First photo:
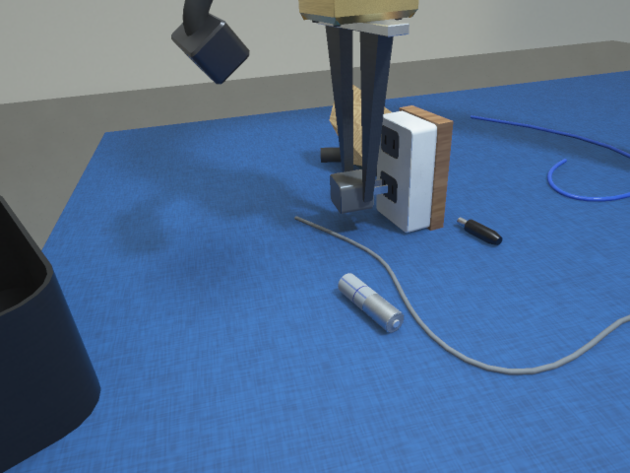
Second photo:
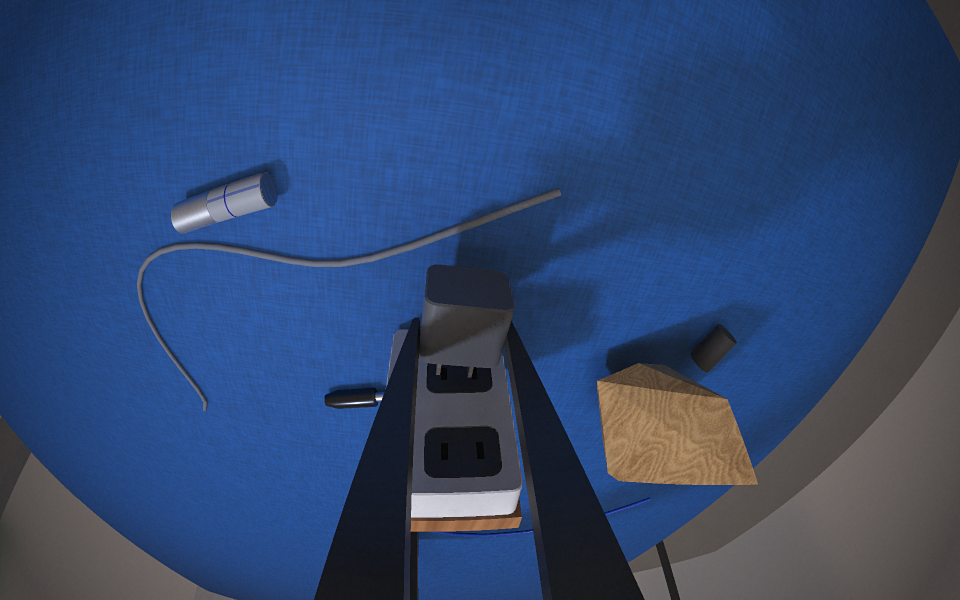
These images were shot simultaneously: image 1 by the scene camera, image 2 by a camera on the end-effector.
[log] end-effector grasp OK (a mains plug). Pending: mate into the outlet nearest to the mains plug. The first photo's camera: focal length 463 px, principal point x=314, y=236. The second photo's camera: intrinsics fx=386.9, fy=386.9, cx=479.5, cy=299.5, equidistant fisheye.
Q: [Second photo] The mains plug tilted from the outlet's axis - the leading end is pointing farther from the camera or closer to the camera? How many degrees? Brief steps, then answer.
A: If it were straight, the mains plug would be seen about 43° from end-on
It's seen about 44° from end-on
Its tail end leans 44 - 43 = 1° farther from the camera, so its leading end points closer to the camera
=> closer, 1 degree

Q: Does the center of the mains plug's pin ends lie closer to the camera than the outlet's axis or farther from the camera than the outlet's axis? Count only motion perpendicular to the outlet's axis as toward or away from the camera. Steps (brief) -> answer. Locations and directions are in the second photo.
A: The second photo: leading end at x=453, y=371, outlet at x=459, y=373
The first photo: leading end at x=384, y=185, outlet at x=388, y=187
Let g be the gap along the axis, d the offset away from the second photo's camera, and s the offset to the right in the second photo
s ≈ -2.3 mm
In the second photo it looks 0.9 mm out along the axis: 0.68 g + 0.73 d + 0.01 s = 0.9
In the first photo it looks -1.8 mm across the axis (down is positive): 0.88 d - 0.47 s = -1.8
Solving: g = 4.9 mm, d = -3.3 mm
=> closer

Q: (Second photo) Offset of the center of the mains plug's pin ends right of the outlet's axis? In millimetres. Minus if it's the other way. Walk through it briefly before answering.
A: Leading end at x=453, y=371, outlet at x=459, y=373
Gap along the axis ≈ 4.8 mm
Pushed straight in, it lands at x=453, y=379
Its miss has a component of 5.5 px left
Scale that way ≈ 2.39 px/mm
Offset = 5.5 / 2.39 = 2.3 mm
=> -2.3

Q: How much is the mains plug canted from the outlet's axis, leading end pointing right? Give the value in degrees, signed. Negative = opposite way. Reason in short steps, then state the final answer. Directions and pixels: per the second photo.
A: Leading end at x=453, y=371
30 mm back along its center line: x=464, y=313
If it were straight, that would be at x=452, y=313
The difference has a component of 12.2 px right
At about 2.8 px/mm, that's 12.2 / 2.8 = 4.4 mm
Its tail end leans asin(4.4 / 30) = 8° that way, so its leading end points left
=> -8

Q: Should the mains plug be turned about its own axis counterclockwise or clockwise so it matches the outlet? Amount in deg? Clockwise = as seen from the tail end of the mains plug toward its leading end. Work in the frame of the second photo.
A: 0 degrees
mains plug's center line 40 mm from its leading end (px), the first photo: x=337, y=193
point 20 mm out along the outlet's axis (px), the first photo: x=366, y=192
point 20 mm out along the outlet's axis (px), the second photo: x=458, y=338
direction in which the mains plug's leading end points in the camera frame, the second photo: [-0.17, 0.80, 0.57]
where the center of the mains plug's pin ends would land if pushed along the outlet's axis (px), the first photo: x=390, y=184

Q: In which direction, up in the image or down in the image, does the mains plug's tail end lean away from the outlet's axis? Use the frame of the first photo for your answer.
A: up

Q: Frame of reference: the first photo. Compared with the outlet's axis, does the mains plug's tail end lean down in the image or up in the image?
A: up
